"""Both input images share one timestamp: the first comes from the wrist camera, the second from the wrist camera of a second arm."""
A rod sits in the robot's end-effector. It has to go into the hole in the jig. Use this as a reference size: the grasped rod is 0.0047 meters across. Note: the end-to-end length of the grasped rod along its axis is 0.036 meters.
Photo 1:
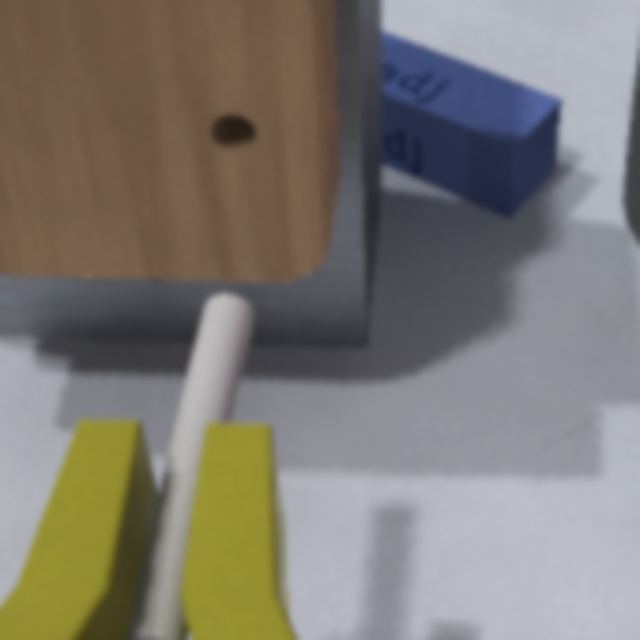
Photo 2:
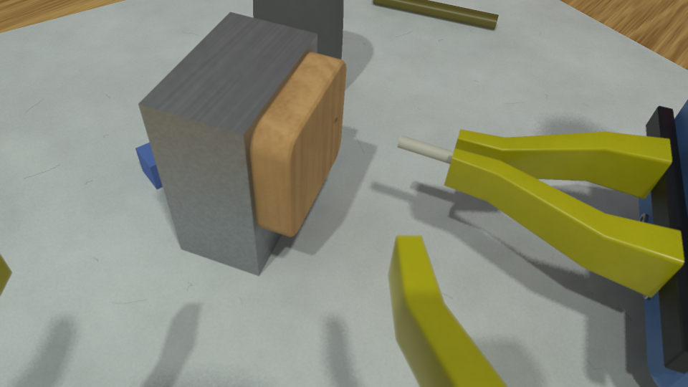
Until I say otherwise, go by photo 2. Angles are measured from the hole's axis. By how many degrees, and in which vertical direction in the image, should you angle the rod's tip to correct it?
1.8° down
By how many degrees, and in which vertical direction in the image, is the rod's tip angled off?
1.8° up
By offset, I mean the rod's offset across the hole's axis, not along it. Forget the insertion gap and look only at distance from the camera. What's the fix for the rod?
Move it toward the camera.
